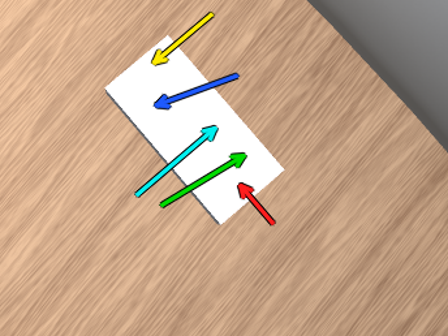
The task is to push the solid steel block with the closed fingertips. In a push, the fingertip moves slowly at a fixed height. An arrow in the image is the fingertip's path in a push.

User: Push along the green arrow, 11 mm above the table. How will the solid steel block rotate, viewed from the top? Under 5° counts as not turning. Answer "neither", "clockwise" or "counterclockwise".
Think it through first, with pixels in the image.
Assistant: The push goes from [162, 204] to [243, 155].
In the image, it goes mostly right.
The center of mass is at [192, 130].
The push's line passes below the center of mass.
Pushing right, below the center of mass, turns it counterclockwise.
Answer: counterclockwise
